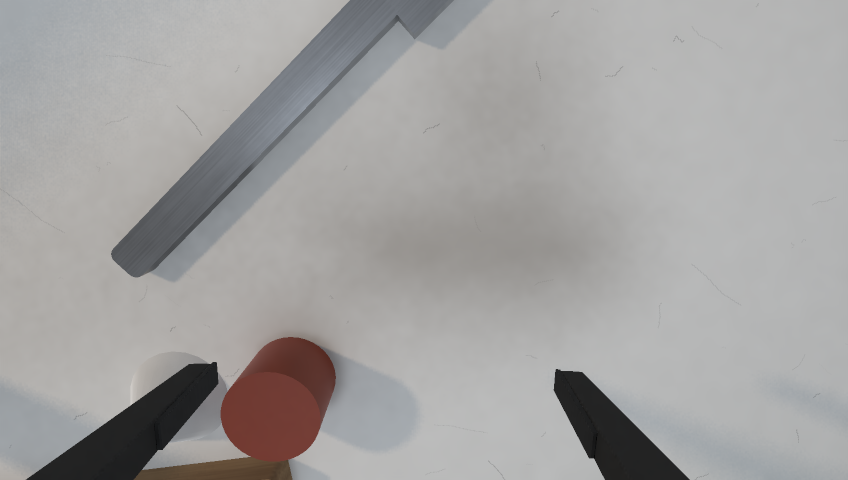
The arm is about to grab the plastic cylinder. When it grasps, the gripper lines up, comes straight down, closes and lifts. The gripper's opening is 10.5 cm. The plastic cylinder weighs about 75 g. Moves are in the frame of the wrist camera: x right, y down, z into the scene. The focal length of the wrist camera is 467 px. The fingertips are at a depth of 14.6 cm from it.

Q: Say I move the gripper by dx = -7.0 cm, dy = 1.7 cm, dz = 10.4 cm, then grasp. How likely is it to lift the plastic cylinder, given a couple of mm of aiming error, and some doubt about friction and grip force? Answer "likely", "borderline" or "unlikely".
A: unlikely
